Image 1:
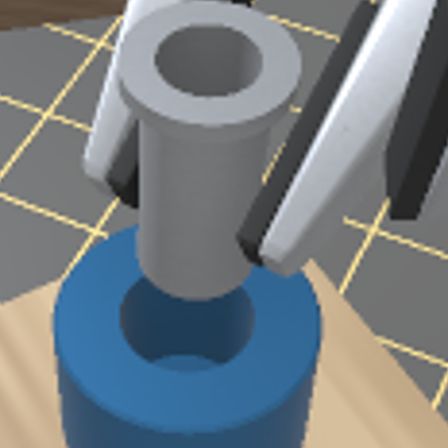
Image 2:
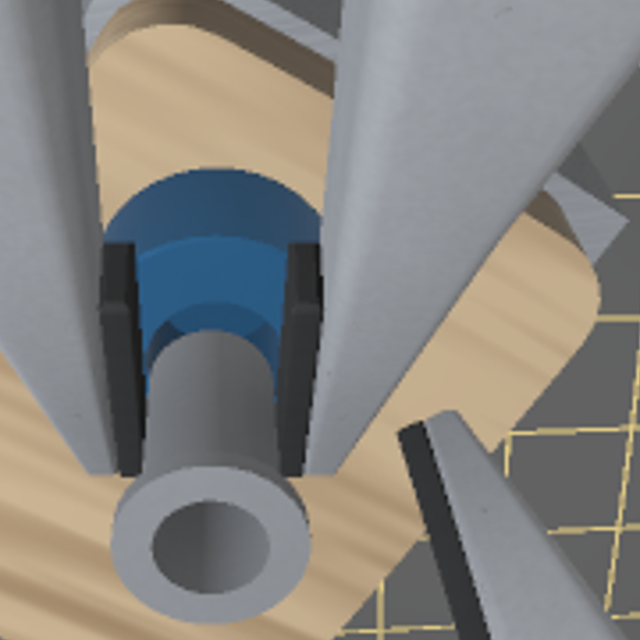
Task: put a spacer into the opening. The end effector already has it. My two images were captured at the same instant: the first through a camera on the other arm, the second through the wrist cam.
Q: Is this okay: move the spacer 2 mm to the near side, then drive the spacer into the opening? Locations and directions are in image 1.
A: Yes. It's already straight, so go ahead.
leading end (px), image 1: [195, 253]
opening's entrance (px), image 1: [187, 316]
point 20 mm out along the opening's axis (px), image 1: [191, 176]
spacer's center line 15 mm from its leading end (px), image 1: [203, 140]
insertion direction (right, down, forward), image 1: [0.02, 0.61, 0.79]
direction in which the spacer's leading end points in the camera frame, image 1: [0.00, 0.62, 0.79]
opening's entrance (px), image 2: [216, 363]
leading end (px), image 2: [211, 384]
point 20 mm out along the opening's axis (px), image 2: [214, 487]
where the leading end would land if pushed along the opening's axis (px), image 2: [212, 344]
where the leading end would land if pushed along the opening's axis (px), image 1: [193, 300]
